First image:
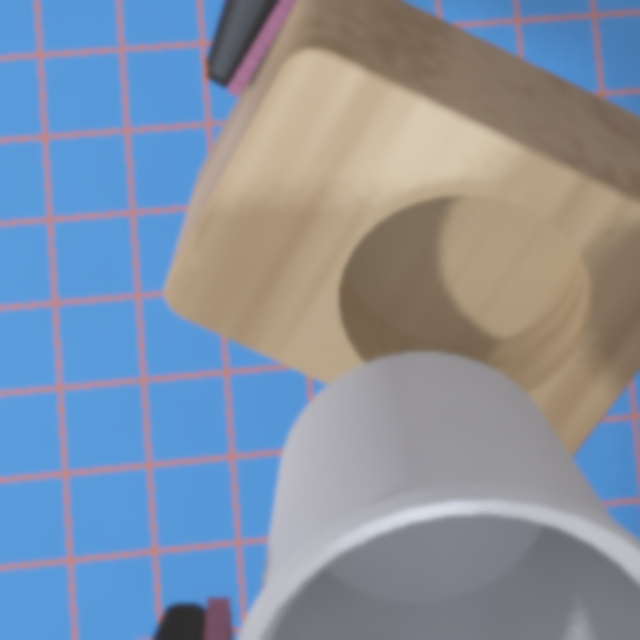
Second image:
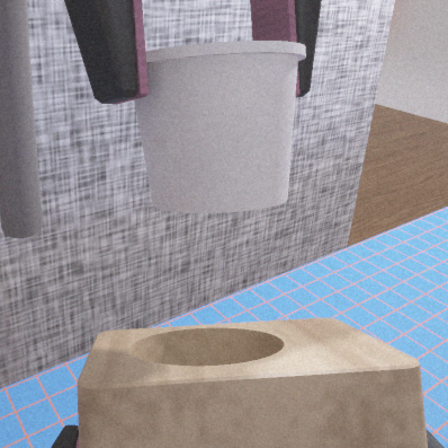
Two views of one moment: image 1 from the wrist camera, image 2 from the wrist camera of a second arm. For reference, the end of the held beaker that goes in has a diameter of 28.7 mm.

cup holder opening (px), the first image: (463, 304)
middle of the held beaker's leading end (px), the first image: (419, 481)
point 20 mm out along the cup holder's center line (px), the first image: (473, 415)
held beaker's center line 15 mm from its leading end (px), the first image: (441, 581)
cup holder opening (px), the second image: (206, 344)
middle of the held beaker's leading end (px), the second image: (219, 200)
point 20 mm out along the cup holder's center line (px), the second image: (200, 244)
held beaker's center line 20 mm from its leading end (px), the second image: (214, 107)
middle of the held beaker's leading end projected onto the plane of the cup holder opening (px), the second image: (227, 338)
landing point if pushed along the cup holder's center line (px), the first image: (415, 308)
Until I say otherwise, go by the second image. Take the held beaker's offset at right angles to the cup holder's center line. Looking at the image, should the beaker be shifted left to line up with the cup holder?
Yes
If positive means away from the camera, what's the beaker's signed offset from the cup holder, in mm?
+4.1 mm
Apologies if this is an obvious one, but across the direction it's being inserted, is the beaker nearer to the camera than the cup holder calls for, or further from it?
further
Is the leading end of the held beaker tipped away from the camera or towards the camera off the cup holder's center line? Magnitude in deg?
11° away
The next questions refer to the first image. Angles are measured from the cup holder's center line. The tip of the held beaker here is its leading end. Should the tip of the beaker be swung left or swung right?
It should be swung right.
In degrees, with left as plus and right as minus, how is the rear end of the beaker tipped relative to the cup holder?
-7°
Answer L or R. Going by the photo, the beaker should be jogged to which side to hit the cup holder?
R
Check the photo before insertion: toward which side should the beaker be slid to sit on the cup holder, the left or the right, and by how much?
The right, 6.0 mm
